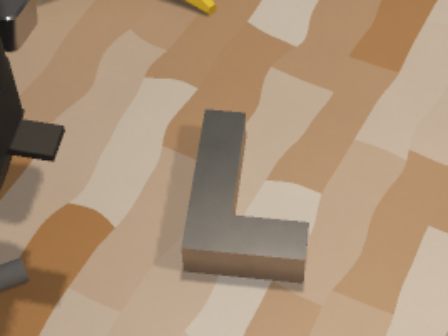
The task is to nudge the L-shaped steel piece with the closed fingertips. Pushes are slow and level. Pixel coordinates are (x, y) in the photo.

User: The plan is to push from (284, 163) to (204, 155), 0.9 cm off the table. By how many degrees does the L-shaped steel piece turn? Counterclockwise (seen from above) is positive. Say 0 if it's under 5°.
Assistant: 32
